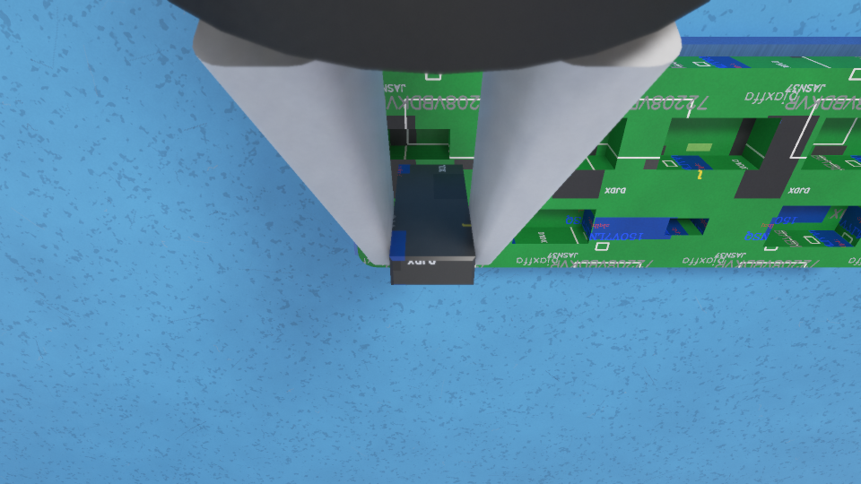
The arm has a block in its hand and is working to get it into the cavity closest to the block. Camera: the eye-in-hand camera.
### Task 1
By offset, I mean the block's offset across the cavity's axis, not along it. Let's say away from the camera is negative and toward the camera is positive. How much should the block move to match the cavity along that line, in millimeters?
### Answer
-4.1 mm
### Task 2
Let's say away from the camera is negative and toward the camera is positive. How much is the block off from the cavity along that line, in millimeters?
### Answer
+4.1 mm
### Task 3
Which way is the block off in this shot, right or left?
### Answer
It's off to the right.
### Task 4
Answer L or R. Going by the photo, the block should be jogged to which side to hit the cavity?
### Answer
L
